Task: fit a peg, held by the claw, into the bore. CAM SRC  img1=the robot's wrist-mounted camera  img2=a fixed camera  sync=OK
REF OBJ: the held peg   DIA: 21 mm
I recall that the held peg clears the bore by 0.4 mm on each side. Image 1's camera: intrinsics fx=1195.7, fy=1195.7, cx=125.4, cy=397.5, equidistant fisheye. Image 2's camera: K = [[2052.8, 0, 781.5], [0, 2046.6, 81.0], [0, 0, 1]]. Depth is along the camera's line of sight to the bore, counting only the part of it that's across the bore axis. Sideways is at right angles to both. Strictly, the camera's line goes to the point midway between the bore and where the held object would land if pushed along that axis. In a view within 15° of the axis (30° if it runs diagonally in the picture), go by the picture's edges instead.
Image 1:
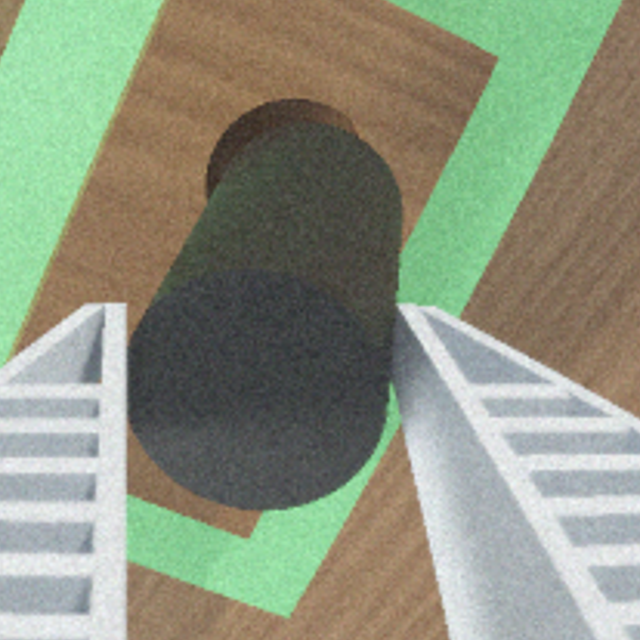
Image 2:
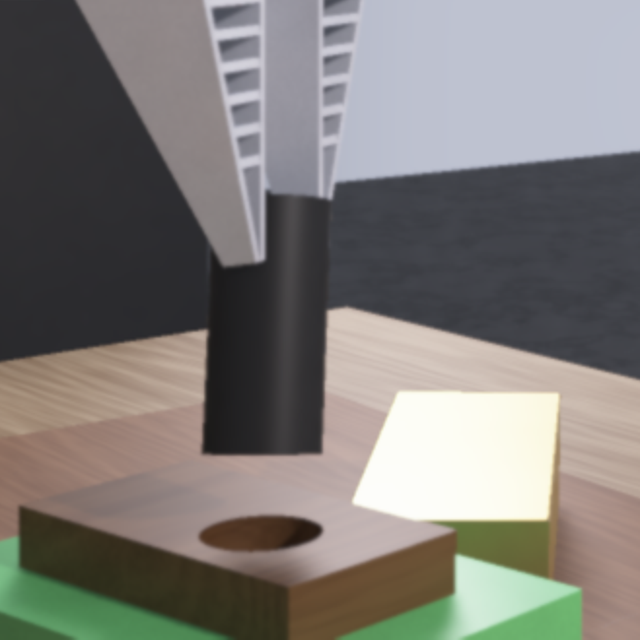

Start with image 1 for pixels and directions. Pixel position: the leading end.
(309, 212)

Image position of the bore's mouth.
(292, 184)

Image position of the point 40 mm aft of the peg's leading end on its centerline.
(263, 364)

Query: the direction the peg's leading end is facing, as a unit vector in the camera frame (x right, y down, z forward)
[0.23, -0.45, 0.86]

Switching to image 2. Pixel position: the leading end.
(262, 454)

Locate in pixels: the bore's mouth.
(261, 533)

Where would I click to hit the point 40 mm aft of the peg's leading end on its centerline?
(271, 230)

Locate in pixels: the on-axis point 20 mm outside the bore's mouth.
(261, 423)

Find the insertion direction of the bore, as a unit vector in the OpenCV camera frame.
[-0.02, 1.00, 0.09]

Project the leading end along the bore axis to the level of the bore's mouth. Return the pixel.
(262, 533)

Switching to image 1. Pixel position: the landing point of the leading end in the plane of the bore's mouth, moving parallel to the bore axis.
(292, 183)

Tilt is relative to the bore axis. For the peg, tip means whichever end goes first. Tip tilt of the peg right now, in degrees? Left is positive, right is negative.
-14°

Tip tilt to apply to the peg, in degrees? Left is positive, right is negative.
+14°

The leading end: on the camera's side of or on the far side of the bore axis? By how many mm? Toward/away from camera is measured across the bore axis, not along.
camera's side, 0.2 mm

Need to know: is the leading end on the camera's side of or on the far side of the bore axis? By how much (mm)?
camera's side, 0.2 mm

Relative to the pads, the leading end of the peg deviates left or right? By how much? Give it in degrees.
right, 14°

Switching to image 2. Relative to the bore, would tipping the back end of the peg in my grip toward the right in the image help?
No

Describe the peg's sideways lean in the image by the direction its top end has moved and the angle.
Right, 2°
